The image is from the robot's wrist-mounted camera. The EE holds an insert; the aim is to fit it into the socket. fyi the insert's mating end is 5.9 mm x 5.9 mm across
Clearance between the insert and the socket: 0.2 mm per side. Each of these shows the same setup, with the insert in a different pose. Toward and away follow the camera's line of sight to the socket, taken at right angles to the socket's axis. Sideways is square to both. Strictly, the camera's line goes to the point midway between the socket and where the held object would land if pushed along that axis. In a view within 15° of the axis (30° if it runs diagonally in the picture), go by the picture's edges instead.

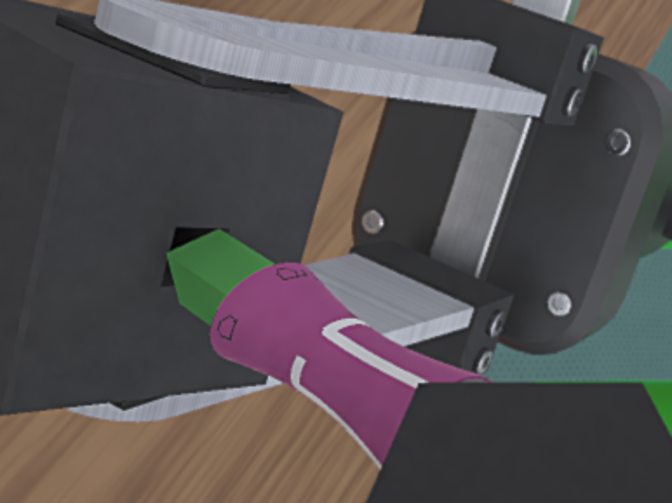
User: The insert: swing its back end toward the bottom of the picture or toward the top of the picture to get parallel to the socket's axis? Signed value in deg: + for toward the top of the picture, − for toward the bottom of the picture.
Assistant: -0.3
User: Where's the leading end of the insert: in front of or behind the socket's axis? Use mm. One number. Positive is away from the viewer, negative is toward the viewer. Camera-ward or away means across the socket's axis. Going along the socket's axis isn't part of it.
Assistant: -1.5
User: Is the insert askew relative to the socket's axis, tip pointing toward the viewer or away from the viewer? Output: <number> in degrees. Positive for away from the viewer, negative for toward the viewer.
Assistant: +1.4

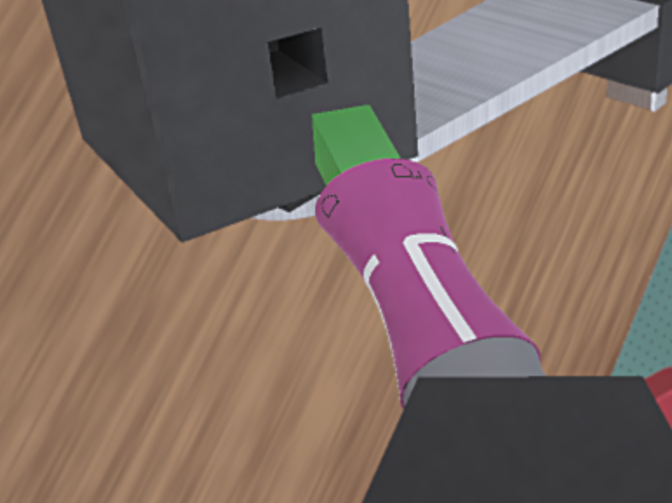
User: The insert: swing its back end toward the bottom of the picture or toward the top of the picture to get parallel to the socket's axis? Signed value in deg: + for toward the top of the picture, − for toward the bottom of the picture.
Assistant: +16.2
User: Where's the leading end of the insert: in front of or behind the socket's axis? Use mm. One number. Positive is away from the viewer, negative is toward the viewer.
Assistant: +1.7
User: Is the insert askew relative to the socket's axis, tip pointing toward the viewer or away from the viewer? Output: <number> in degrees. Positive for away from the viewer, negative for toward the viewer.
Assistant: +4.3
